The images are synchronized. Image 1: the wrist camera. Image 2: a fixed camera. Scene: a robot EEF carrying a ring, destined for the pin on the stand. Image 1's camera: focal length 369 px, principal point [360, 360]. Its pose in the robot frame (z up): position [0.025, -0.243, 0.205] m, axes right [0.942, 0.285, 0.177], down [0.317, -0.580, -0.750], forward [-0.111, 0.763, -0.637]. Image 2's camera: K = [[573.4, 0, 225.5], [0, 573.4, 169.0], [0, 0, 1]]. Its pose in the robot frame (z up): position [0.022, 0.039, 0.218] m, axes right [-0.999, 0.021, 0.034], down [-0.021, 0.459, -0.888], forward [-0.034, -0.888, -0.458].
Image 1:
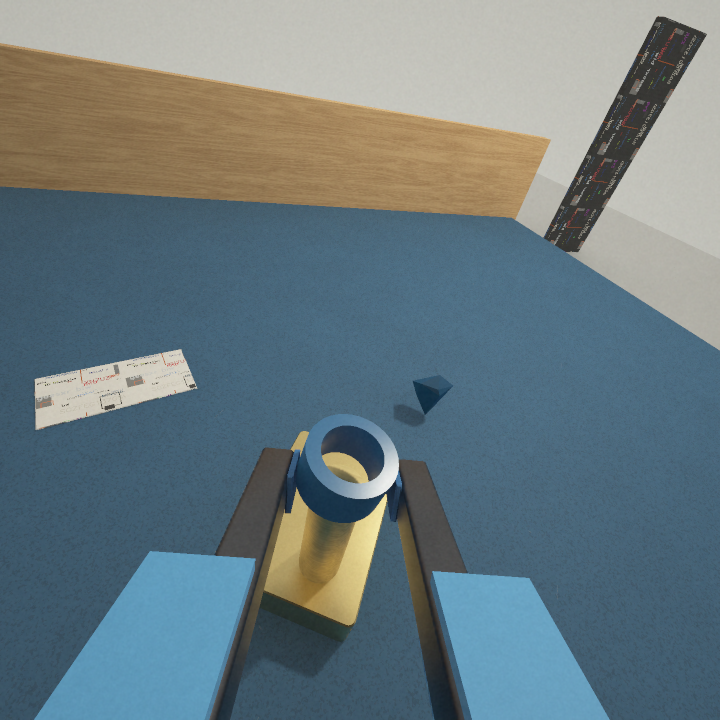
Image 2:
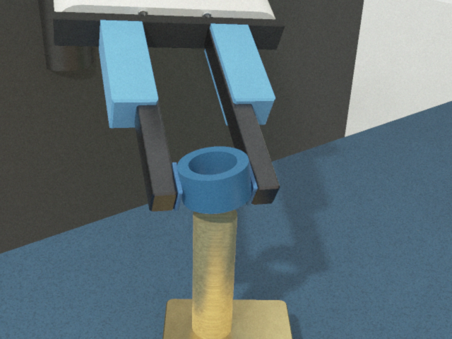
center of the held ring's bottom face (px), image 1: [339, 478]
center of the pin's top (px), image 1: [339, 487]
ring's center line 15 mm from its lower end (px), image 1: [352, 454]
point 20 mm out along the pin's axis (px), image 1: [347, 454]
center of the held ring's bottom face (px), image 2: [216, 195]
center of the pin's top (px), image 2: [215, 213]
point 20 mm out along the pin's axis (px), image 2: [216, 172]
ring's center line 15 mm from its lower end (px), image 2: [213, 164]
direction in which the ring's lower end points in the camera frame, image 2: [0.09, 0.87, 0.48]
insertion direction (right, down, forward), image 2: [-0.03, 0.89, 0.46]
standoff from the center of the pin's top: 0.82 cm
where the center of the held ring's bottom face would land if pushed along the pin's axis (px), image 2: [216, 211]
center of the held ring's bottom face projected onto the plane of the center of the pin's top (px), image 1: [336, 491]
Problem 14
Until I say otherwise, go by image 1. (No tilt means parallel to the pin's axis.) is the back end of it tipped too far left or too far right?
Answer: right
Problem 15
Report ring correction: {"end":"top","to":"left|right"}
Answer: {"end":"top","to":"left"}
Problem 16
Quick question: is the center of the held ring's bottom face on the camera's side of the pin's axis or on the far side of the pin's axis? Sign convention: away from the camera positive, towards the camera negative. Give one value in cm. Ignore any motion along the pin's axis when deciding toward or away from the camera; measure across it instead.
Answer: -0.17
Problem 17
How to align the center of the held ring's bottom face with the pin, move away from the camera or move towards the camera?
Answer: away
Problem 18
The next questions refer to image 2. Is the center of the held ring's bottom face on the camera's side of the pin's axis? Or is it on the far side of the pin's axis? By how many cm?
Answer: far side, 0.18 cm
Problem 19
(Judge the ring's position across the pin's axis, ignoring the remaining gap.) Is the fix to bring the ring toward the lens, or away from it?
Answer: Toward the lens, 1.8 mm.
